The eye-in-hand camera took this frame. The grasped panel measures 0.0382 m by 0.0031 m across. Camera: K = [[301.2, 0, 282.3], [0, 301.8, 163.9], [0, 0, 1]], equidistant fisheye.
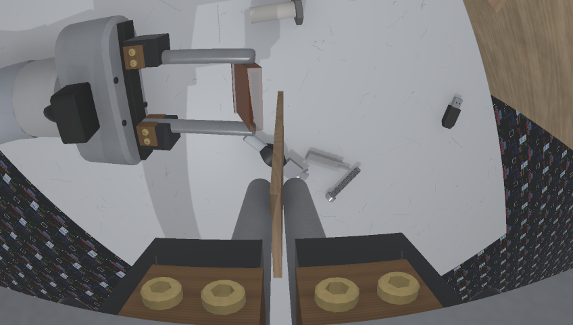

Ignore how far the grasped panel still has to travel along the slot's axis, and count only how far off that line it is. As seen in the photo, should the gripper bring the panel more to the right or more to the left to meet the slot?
It should bring it more to the left.

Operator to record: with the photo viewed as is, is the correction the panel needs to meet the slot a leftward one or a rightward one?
Leftward

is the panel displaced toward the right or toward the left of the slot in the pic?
toward the right

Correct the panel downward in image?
No

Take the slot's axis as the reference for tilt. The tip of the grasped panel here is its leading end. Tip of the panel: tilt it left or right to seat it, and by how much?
Left by 22.2°

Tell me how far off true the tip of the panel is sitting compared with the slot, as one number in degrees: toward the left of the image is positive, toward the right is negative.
-22.2°

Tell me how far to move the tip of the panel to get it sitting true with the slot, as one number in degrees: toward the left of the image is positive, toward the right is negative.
22.2°
